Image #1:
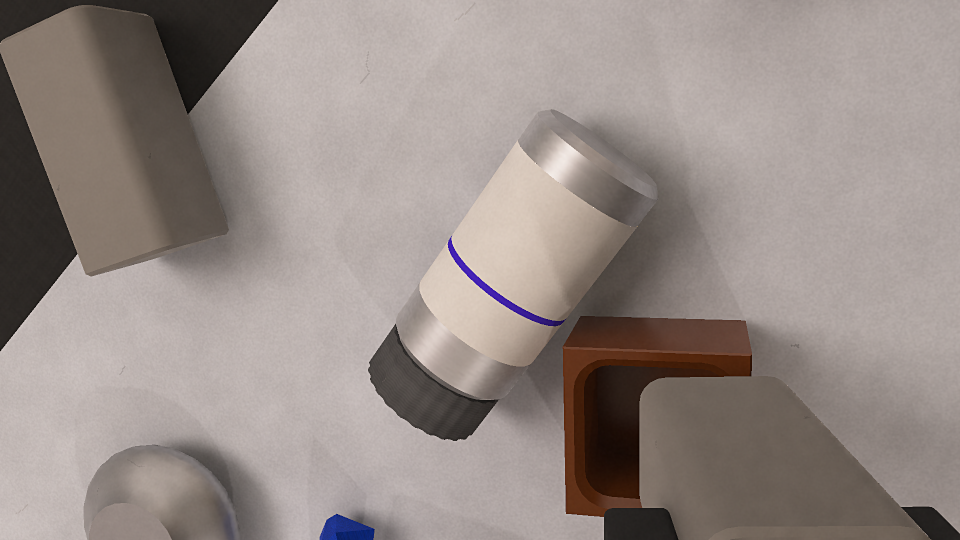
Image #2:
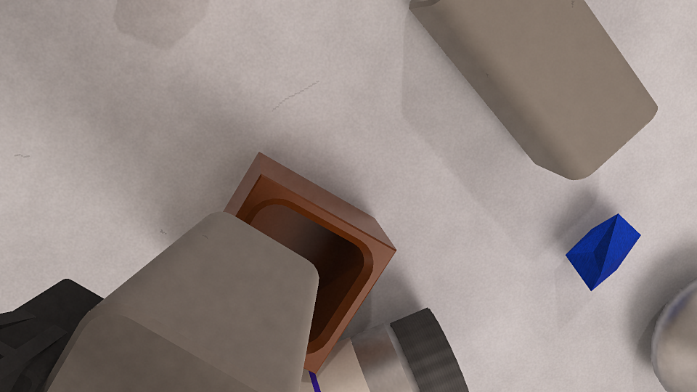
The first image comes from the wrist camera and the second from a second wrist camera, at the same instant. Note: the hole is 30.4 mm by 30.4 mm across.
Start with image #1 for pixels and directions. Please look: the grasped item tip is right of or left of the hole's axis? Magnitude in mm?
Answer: Right, 11.8 mm

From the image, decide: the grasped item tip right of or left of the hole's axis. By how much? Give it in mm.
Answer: Right, 11.8 mm

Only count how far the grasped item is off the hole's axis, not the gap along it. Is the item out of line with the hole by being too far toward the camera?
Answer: Yes

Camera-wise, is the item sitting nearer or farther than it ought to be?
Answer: nearer

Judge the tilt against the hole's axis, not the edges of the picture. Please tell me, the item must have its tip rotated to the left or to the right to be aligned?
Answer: To the right.
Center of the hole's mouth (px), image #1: [654, 438]
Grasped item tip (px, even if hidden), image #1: [713, 446]
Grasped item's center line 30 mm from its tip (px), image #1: [753, 521]
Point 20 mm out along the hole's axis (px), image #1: [648, 478]
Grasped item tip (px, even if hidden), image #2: [237, 290]
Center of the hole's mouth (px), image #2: [290, 279]
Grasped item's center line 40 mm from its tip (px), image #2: [189, 373]
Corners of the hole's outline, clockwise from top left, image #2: [267, 198], [374, 256], [310, 355], [203, 303]
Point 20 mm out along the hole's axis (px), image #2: [296, 316]
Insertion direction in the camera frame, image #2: [-0.17, -0.26, 0.95]
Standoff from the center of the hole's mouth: 11.6 mm
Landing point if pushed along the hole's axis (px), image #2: [238, 271]
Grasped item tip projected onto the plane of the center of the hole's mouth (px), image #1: [713, 424]

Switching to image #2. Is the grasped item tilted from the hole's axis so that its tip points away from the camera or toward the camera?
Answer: Away

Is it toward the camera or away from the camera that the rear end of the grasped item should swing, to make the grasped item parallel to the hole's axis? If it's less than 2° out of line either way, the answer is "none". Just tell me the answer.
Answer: Away
